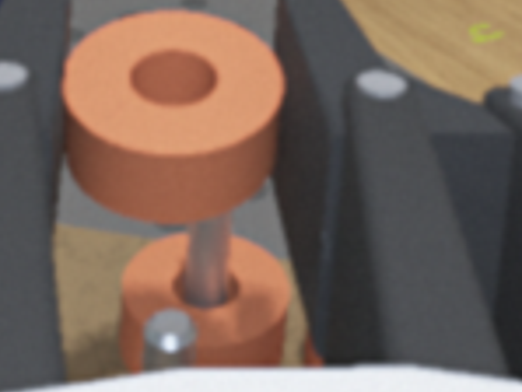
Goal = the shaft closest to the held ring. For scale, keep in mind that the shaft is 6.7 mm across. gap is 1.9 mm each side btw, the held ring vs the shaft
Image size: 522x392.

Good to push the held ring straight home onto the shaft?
Not yet. Swing the held ring's upper end 9 degrees away from the viewer, pivoting on its lower end. Shift the held ring 1 mm to the right. Then guide it straight on.
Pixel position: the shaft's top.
[171, 322]
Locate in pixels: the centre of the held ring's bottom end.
[170, 145]
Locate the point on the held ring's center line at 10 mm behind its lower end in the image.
[173, 78]
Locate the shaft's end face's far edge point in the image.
[171, 309]
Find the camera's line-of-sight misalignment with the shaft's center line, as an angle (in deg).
50 degrees
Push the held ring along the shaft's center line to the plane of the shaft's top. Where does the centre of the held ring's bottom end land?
[160, 320]
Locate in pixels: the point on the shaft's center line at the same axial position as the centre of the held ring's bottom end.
[182, 147]
